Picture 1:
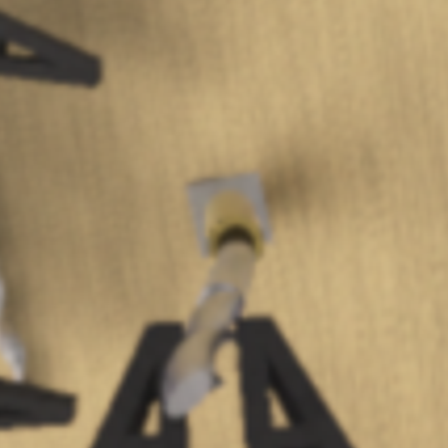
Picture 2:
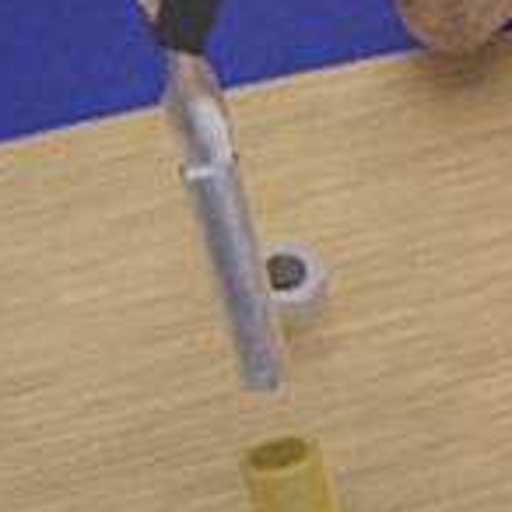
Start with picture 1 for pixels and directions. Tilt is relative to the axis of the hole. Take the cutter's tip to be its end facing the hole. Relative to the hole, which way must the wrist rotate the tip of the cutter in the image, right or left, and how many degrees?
Left, 7 degrees
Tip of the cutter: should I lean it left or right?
Left.
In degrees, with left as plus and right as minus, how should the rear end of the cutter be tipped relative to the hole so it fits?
-7°
